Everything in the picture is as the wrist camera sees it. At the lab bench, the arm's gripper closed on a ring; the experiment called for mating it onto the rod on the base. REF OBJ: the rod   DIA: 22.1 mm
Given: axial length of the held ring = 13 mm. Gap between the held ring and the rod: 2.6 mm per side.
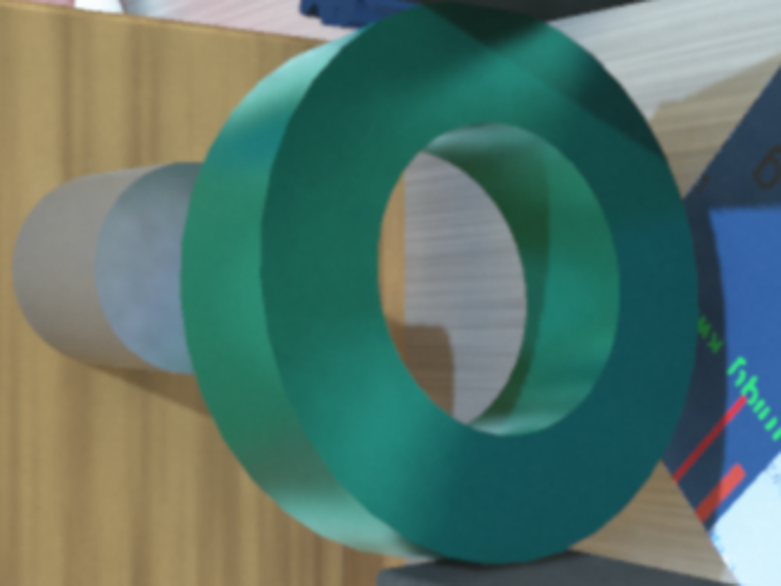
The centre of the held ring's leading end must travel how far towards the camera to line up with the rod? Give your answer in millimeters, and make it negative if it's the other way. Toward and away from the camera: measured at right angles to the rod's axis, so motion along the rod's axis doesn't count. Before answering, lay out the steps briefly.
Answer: Leading end at (416, 292), rod at (196, 267)
Gap along the axis ≈ 25.6 mm
Pushed straight on, it lands at (276, 291)
Its miss has a component of 80.3 px further from the camera
Scale that way ≈ 8.42 px/mm
Offset = 80.3 / 8.42 = 9.5 mm
=> 9.5

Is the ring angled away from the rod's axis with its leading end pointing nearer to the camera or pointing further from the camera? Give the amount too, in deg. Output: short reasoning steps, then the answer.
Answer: Leading end at (416, 292)
10 mm back along its center line: (482, 281)
If it were straight, that would be at (482, 293)
The difference has a component of 0.4 px further from the camera
At about 8.78 px/mm, that's 0.4 / 8.78 = 0.0 mm
Its back end leans asin(0.0 / 10) = 0° that way
=> 0°

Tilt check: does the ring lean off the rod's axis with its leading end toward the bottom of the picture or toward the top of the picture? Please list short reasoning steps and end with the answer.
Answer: Leading end at (416, 292)
10 mm back along its center line: (482, 281)
If it were straight, that would be at (482, 293)
The difference has a component of 11.8 px toward the top of the picture
At about 11.27 px/mm, that's 11.8 / 11.27 = 1.0 mm
Its back end leans asin(1.0 / 10) = 6° that way, so its leading end points toward the bottom of the picture
=> down
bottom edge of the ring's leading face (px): (433, 554)
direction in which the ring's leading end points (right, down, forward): [-0.65, 0.10, 0.76]
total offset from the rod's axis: 9.9 mm
